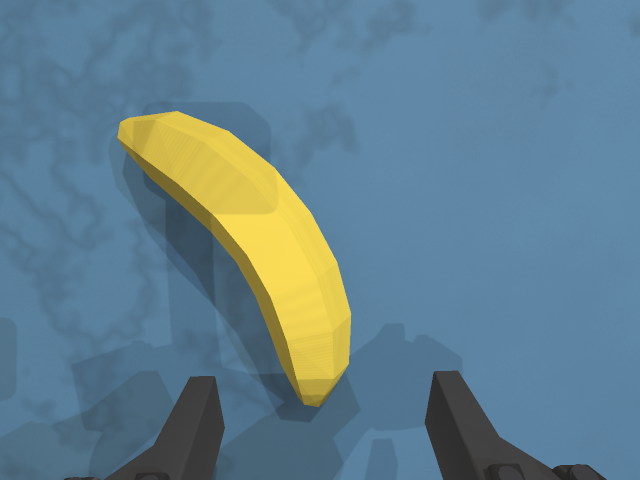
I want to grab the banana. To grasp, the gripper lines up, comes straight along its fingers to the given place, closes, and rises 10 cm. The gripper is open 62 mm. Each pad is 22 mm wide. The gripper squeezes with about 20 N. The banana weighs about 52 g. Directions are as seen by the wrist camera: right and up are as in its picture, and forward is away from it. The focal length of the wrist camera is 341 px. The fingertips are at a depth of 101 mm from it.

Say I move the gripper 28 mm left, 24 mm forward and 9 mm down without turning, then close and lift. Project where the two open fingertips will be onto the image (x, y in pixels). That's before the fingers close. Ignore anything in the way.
(162, 396) and (332, 392)

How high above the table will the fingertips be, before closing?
7 mm

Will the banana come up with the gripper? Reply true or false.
false

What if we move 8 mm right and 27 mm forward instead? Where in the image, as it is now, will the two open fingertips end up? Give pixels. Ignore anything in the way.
(263, 368) and (427, 365)

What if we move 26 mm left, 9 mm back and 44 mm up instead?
(113, 257) and (344, 253)

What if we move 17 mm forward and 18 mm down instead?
(234, 430) and (413, 426)
